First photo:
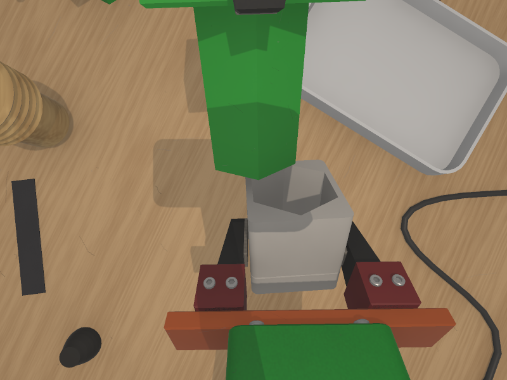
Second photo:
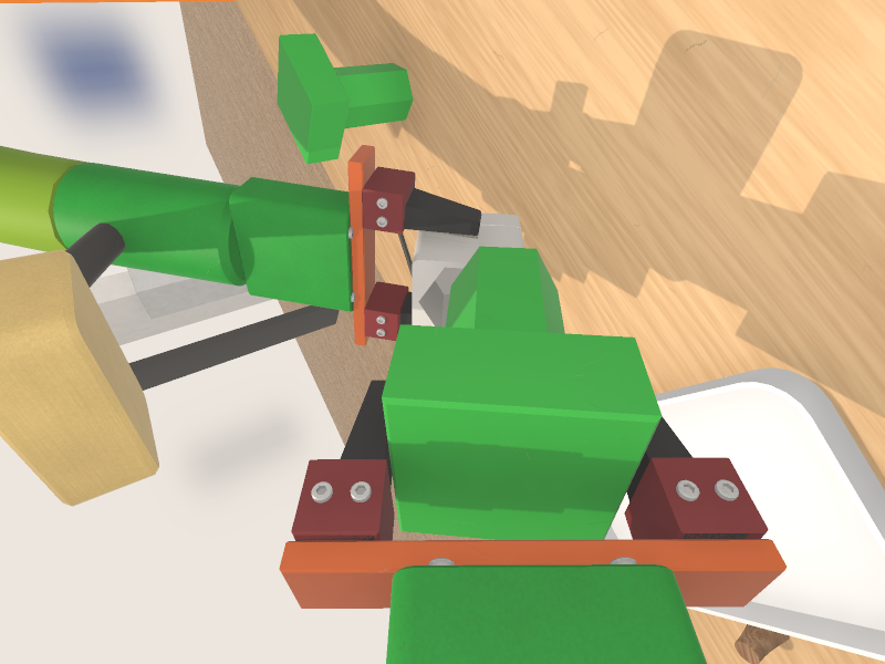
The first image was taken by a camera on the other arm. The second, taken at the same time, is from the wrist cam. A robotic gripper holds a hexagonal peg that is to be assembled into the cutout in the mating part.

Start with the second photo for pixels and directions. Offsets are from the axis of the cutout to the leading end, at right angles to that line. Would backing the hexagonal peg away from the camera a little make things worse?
No
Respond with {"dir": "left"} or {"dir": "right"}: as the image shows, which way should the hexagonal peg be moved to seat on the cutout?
{"dir": "left"}
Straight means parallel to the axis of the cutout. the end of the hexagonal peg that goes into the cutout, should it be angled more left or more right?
left
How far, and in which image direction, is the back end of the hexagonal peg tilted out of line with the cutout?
3° to the left
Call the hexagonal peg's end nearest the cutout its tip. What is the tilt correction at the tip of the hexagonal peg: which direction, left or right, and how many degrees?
Left, 3°
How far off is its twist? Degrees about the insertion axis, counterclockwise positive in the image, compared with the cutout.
+3
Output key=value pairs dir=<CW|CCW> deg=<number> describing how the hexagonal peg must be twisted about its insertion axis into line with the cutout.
dir=CW deg=3
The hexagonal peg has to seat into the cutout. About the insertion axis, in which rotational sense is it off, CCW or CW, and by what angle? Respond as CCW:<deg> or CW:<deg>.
CCW:3
